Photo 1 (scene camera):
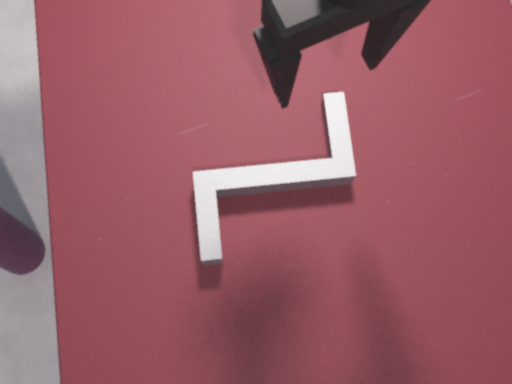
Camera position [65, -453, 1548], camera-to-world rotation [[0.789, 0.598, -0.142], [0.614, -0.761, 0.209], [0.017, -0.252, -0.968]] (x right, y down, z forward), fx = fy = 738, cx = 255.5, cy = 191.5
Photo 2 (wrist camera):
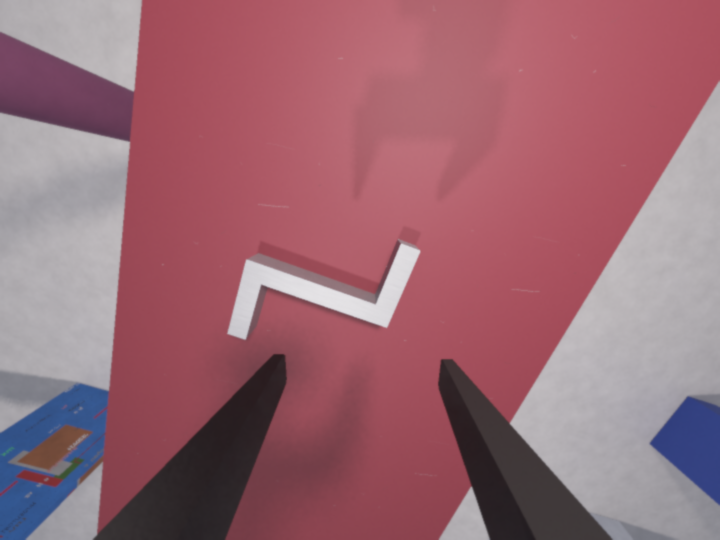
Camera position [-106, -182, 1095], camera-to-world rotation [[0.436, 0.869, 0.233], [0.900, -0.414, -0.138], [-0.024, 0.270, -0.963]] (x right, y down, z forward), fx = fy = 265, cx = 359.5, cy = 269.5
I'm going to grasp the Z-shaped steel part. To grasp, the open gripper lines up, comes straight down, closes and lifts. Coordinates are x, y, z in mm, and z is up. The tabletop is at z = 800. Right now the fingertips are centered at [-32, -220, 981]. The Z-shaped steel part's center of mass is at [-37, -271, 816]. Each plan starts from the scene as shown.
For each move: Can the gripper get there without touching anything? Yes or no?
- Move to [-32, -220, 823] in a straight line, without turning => No
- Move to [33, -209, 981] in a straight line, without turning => Yes
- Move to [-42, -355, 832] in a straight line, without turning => Yes
